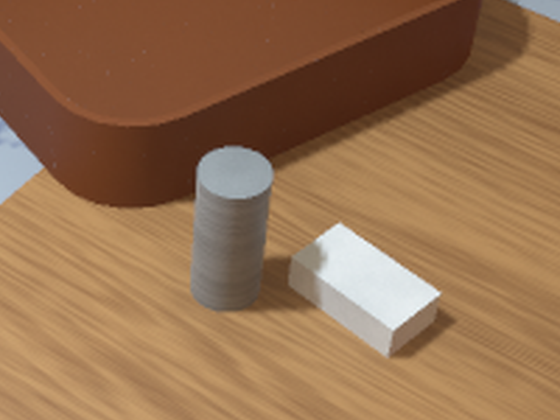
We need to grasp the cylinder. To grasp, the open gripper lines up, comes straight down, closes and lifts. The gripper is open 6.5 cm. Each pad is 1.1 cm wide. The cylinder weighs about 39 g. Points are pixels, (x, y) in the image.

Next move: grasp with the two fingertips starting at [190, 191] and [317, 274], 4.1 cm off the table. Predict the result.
It's held firmly, and lifts cleanly.
